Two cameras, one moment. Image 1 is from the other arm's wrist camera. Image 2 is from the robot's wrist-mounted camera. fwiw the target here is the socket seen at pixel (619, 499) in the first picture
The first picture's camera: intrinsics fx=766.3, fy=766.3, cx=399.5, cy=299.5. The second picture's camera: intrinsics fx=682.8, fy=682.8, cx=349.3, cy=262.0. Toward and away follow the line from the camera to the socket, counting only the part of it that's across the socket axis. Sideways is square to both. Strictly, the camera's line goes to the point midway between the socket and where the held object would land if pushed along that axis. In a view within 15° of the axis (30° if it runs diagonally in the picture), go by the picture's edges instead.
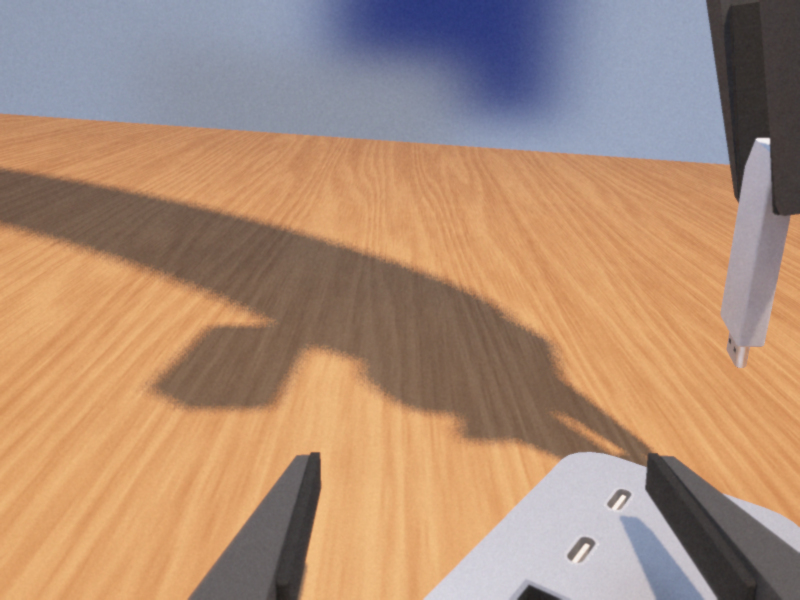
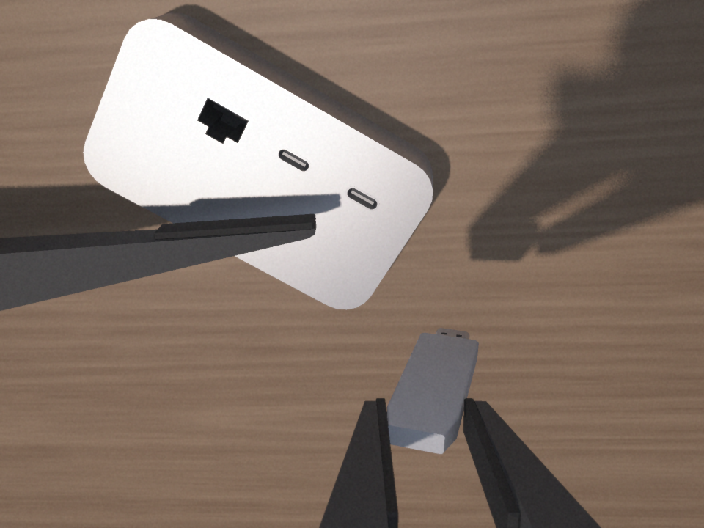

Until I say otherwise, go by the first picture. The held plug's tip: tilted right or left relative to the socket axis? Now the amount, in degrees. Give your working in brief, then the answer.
Tip at (736, 358)
30 mm back along its center line: (759, 232)
If it were straight, that would be at (765, 224)
The difference has a component of 6.0 px left
At about 5.37 px/mm, that's 6.0 / 5.37 = 1.1 mm
Its tail end leans asin(1.1 / 30) = 2° that way, so its tip points right
Answer: 2° right
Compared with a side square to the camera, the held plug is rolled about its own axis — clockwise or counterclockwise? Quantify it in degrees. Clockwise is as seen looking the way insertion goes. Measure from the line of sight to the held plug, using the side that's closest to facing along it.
21° counterclockwise
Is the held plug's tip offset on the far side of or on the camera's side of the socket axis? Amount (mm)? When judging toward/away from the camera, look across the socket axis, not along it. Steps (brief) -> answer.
The first picture: tip at (736, 358), socket at (619, 499)
The second picture: tip at (453, 333), socket at (362, 198)
Let g be the gap along the axis, d the offset away from the first picture's camera, and s the offset to the right in the first picture
s ≈ 16.8 mm
In the first picture it looks 35.6 mm out along the axis: 0.86 g + 0.5 d - 0.03 s = 35.6
In the second picture it looks 29.9 mm across the axis (right is positive): 0.99 d - 0.12 s = 29.9
Solving: g = 23.2 mm, d = 32.2 mm
Answer: 32.2 mm to the far side
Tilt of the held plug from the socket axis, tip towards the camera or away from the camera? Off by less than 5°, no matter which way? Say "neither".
away
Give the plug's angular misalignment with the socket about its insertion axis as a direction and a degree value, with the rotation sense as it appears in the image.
anticlockwise 29 deg
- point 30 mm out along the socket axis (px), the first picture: (644, 361)
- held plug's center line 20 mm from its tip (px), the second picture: (440, 370)
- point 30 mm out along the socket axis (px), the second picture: (351, 244)
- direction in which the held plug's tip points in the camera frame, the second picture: [0.28, -0.32, 0.90]
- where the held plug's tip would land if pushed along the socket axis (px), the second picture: (450, 290)
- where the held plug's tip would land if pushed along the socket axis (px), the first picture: (715, 451)
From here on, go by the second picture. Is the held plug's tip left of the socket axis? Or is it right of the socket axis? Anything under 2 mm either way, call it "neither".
right
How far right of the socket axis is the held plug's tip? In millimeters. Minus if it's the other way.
25.3
